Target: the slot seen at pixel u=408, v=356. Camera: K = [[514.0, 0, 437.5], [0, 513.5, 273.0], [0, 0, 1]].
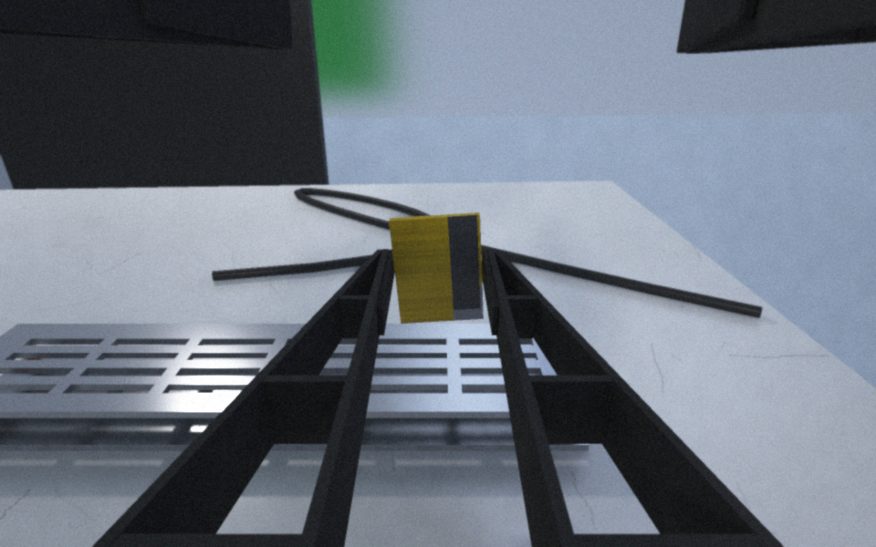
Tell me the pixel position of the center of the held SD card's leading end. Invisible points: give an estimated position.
[442, 319]
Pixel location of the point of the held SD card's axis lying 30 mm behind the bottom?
[434, 223]
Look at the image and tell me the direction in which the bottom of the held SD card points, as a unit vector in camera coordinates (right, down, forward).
[0.07, 0.89, 0.44]
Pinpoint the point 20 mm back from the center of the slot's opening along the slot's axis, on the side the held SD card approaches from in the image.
[406, 304]
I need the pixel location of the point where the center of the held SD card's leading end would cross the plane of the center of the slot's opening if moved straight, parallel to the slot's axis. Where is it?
[441, 384]
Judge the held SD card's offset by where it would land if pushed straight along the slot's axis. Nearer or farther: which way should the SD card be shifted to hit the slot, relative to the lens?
Farther
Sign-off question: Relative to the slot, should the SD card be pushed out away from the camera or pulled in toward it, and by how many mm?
Out away from the camera, 15.2 mm
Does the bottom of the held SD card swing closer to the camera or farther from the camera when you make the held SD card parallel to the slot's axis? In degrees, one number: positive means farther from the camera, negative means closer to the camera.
0
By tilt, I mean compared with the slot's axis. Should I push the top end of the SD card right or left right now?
Right
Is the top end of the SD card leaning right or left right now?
Left
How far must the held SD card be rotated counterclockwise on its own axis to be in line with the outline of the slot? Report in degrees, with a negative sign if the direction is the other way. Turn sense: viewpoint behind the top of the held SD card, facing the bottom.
0
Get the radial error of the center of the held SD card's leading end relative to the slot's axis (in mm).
18.6 mm
